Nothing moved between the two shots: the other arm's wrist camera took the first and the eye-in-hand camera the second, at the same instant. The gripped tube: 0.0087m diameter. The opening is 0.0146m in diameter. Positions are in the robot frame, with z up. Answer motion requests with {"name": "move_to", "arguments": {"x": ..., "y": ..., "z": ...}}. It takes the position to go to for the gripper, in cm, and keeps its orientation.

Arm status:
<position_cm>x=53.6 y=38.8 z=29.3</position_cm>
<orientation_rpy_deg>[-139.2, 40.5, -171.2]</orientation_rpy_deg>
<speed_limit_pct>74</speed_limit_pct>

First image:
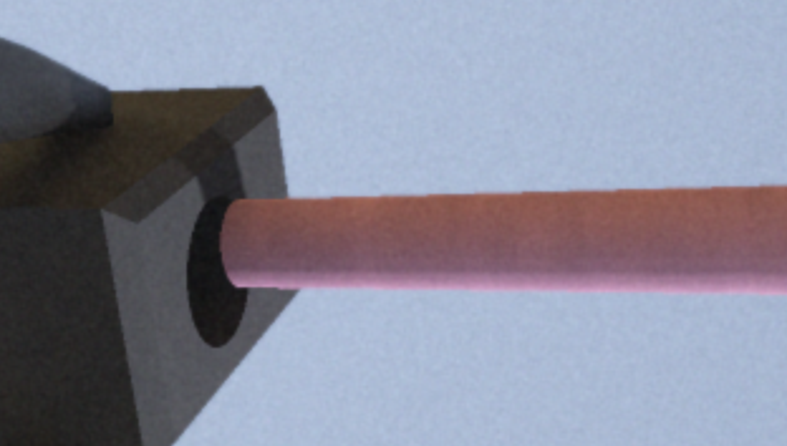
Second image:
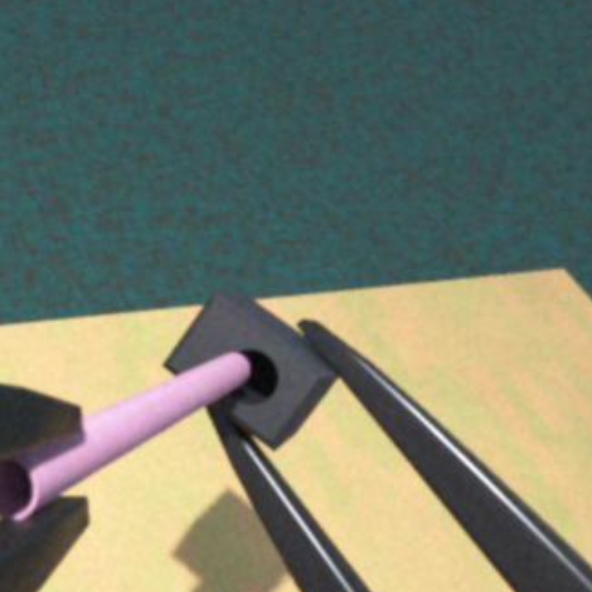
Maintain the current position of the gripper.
{"name": "move_to", "arguments": {"x": 53.6, "y": 38.8, "z": 29.3}}
